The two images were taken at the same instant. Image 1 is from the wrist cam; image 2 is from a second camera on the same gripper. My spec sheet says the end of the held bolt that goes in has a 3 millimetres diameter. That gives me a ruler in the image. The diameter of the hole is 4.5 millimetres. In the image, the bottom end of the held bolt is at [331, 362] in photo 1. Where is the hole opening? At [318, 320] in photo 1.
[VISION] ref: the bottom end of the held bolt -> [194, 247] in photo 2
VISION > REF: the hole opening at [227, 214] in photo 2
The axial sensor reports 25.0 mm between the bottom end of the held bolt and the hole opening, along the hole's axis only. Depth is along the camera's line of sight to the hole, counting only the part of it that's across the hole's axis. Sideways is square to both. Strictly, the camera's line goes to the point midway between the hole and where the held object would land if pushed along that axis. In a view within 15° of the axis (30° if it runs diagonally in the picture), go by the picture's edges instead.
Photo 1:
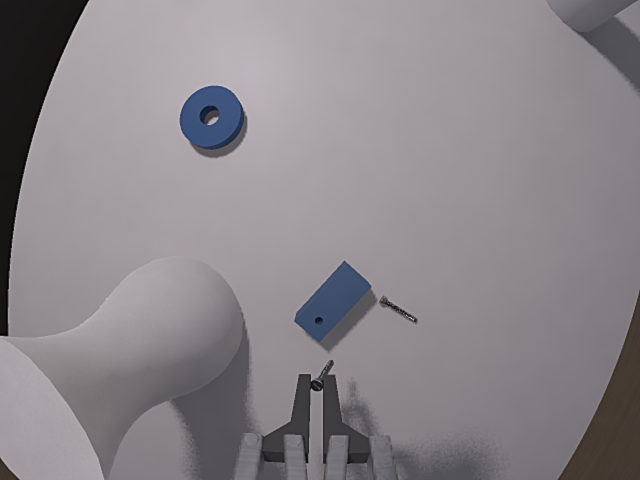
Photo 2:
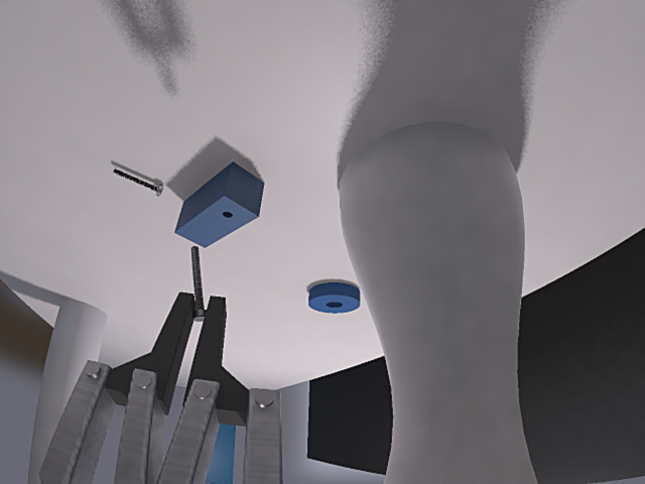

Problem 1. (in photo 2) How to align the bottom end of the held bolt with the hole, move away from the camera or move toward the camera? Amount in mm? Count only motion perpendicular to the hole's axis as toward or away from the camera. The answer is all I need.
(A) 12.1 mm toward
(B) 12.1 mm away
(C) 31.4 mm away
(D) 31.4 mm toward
B
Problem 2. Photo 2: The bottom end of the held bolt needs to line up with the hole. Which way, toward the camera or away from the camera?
Away
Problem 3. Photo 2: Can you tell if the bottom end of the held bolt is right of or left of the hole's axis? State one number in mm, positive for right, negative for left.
-9.6
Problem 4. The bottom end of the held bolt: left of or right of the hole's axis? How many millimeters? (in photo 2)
9.6 mm left
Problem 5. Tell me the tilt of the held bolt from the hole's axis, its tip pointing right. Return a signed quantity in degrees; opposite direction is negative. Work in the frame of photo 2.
-15
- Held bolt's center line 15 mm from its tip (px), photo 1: [323, 374]
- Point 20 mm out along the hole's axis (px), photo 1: [318, 332]
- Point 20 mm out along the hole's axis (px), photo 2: [218, 256]
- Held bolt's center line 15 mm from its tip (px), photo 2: [197, 286]
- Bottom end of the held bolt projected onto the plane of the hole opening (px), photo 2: [208, 192]
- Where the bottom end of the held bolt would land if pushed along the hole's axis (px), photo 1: [330, 344]
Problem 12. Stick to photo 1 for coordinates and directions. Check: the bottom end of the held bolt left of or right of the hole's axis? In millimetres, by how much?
5.5 mm right
